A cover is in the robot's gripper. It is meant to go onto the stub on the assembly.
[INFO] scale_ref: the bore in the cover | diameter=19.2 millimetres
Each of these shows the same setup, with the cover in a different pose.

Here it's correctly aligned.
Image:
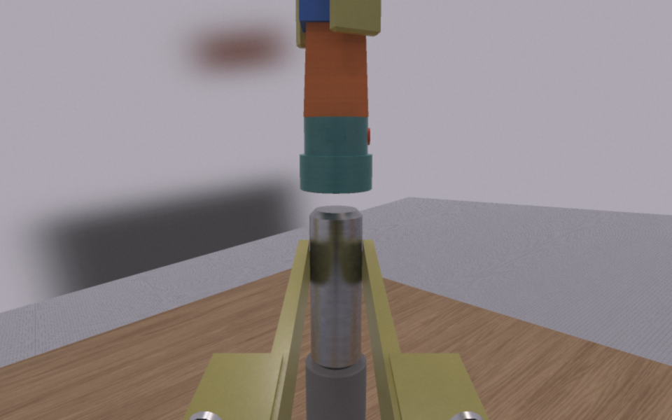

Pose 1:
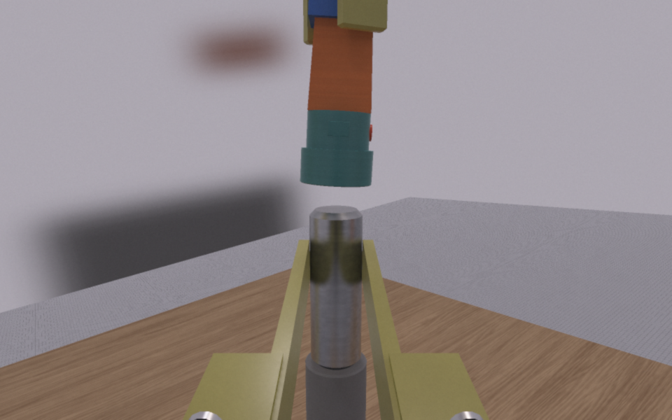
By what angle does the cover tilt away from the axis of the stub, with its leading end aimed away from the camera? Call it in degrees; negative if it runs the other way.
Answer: -1

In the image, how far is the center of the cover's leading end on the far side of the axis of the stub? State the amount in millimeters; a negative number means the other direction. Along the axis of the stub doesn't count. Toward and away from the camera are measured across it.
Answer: 1.7

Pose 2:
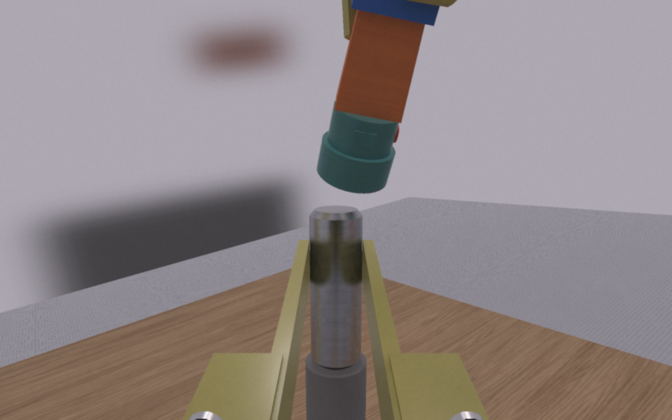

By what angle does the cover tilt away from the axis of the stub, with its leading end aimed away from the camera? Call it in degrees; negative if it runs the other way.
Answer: 23

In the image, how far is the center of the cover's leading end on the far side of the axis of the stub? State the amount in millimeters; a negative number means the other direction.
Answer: 2.3

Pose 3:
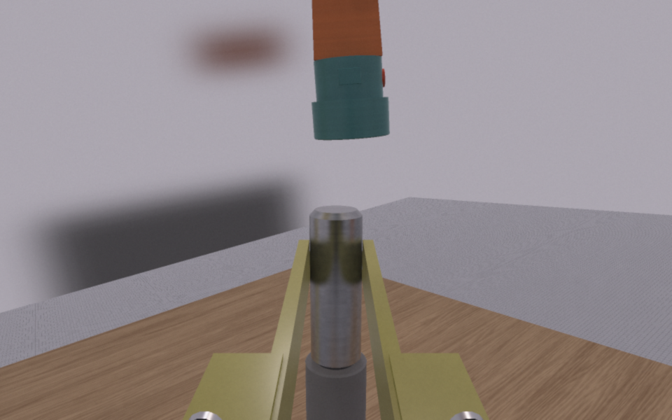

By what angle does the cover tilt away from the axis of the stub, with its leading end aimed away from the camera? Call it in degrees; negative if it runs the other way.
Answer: 3

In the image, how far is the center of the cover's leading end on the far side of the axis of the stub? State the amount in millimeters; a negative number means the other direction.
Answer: -3.2

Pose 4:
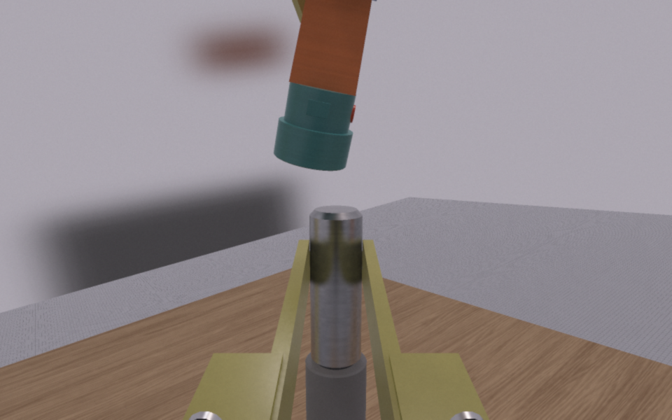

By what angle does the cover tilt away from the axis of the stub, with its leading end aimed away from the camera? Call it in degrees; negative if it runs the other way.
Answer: 10

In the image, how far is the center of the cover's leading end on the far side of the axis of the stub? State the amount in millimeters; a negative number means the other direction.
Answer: -0.4

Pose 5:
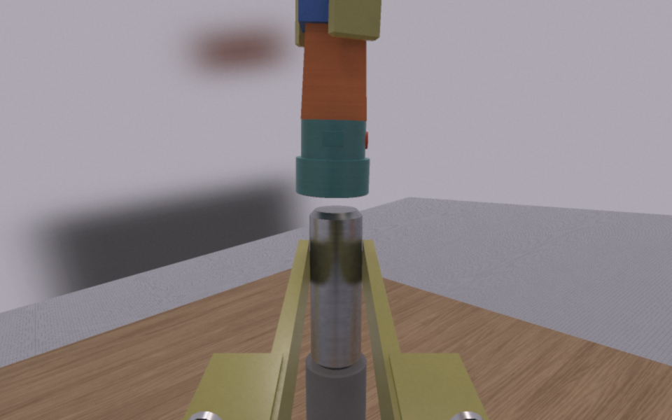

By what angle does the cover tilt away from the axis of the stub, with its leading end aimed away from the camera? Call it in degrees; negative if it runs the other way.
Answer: 1

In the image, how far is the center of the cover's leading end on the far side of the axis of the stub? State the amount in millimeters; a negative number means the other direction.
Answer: -2.1

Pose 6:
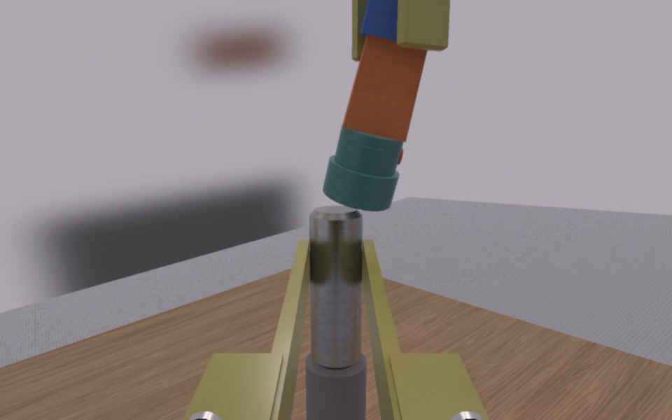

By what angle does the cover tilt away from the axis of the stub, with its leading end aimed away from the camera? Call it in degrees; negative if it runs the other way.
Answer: 10

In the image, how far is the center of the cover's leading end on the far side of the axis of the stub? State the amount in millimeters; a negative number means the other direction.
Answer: 4.2

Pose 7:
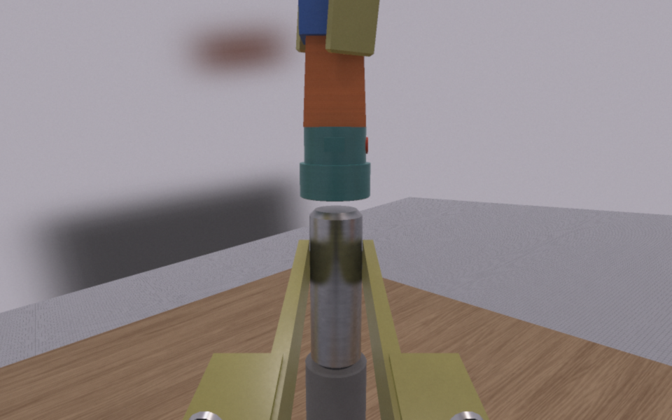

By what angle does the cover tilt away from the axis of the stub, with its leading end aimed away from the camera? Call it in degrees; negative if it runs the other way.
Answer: 0

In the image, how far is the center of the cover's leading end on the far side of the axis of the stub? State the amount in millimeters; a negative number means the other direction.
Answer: 3.6
